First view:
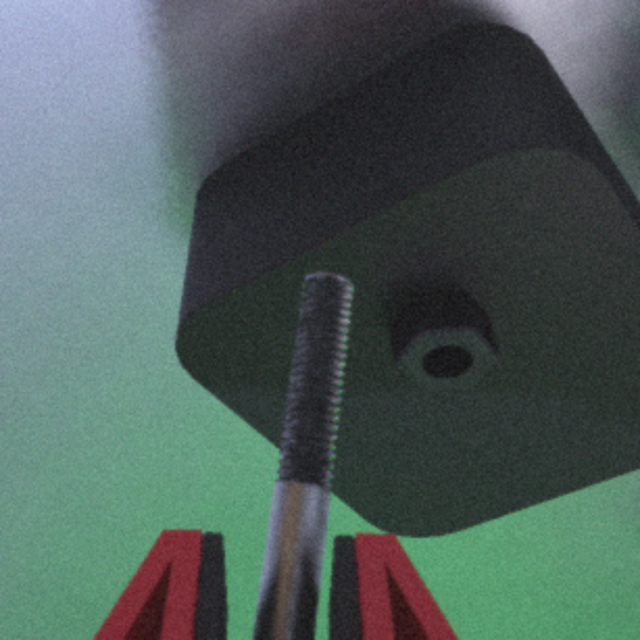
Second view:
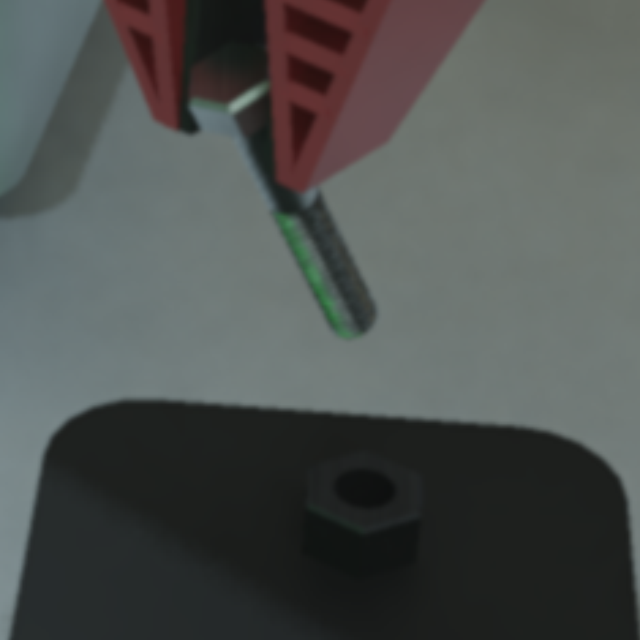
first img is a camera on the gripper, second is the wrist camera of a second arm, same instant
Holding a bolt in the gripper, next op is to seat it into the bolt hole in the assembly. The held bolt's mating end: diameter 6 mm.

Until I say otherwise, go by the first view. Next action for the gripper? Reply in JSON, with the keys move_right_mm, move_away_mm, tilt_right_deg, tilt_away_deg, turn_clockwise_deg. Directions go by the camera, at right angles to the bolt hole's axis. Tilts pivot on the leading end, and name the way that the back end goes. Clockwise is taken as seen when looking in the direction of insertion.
{"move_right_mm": 13.0, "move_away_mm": 21.4, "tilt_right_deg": 12, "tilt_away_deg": -23, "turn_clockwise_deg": 0}

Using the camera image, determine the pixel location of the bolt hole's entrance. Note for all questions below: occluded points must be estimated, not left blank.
(447, 362)

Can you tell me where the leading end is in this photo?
(328, 281)

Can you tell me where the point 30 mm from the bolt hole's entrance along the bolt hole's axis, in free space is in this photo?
(493, 596)

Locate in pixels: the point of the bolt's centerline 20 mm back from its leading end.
(305, 463)

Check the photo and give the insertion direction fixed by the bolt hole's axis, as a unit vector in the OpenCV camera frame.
[0.03, -0.58, 0.82]

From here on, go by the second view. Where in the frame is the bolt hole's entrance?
(364, 488)

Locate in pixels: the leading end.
(354, 319)

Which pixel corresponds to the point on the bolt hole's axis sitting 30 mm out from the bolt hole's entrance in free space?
(385, 262)

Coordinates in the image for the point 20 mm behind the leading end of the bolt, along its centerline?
(298, 209)

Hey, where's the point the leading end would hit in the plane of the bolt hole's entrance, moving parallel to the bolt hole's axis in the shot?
(351, 348)

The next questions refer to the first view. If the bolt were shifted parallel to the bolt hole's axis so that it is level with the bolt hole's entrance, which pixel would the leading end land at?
(327, 256)

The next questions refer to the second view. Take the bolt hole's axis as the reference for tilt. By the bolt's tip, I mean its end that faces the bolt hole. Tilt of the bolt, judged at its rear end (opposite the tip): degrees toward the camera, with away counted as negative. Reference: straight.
15.8°
